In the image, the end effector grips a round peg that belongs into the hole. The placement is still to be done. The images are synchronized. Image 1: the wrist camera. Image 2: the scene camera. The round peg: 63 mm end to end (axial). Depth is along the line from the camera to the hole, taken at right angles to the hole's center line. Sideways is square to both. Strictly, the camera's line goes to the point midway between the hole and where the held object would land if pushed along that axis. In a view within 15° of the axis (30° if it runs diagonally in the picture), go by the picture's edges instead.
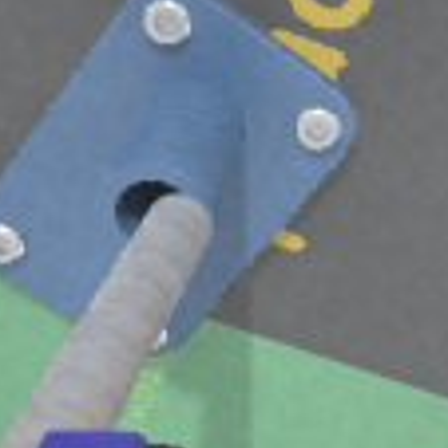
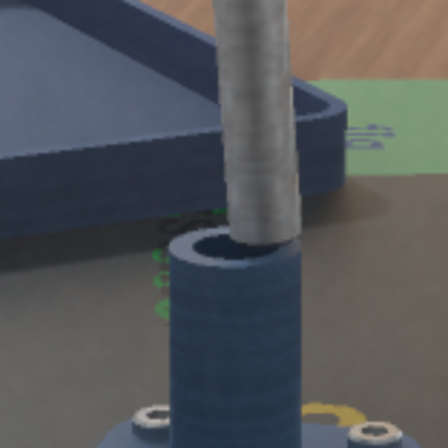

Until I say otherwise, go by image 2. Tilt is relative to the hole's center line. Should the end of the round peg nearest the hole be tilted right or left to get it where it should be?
left

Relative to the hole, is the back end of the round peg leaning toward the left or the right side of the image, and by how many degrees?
Toward the left side, 4.0 degrees

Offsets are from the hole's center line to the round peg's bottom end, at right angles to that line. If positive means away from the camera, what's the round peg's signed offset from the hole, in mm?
+1 mm

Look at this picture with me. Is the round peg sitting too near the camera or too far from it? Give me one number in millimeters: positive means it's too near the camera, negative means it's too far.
-1 mm

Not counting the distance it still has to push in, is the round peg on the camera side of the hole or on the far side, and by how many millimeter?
On the far side, 1 mm.

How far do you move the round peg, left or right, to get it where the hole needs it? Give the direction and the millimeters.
3 mm left

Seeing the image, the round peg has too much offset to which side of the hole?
The right
